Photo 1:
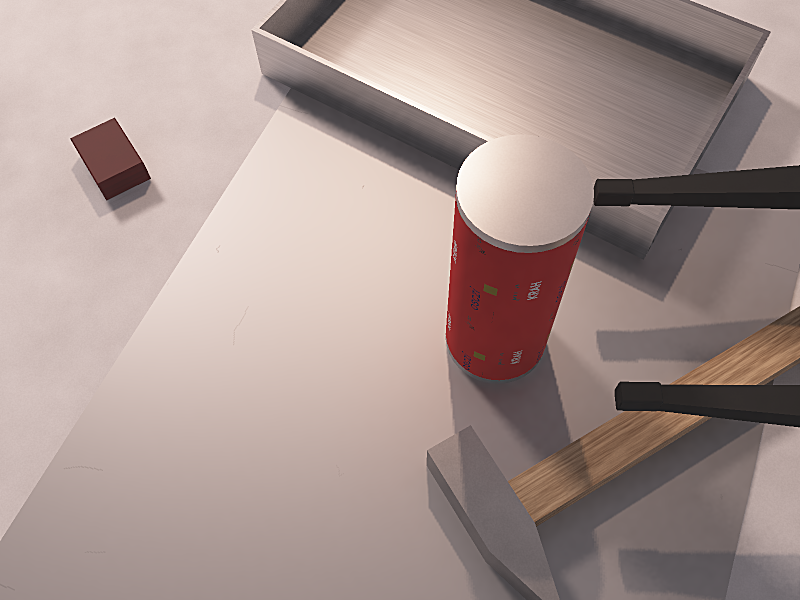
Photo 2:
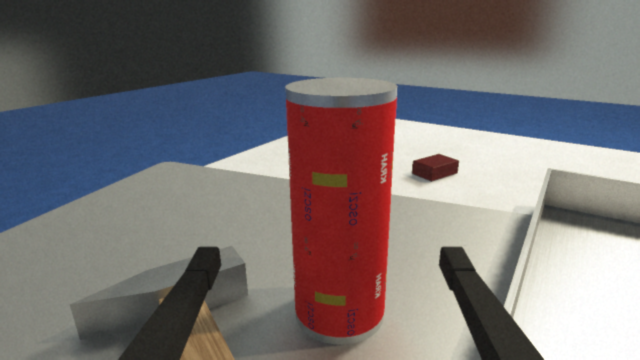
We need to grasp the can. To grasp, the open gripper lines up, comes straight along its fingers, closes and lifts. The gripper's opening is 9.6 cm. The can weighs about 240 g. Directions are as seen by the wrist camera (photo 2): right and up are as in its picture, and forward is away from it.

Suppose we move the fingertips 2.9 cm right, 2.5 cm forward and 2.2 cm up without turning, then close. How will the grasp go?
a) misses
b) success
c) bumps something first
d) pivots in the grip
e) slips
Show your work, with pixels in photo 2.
Open fingertips: (290, 204) and (482, 203)
Their height above the table: 7.7 cm
Way in: clear.
The fingers overlap it by 1.4 cm from their tips.
They meet a corner or a slope.
That's too steep for friction to hold.
Answer: e

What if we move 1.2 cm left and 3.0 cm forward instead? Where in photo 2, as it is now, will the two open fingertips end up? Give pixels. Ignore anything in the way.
(211, 245) and (398, 245)

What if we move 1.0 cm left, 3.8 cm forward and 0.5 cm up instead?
(219, 233) and (400, 233)
